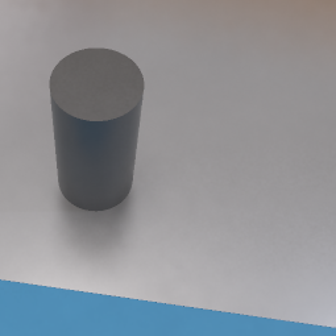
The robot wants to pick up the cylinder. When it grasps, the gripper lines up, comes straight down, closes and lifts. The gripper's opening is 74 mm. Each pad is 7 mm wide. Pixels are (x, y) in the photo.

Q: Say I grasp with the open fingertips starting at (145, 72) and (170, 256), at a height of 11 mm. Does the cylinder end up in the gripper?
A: No
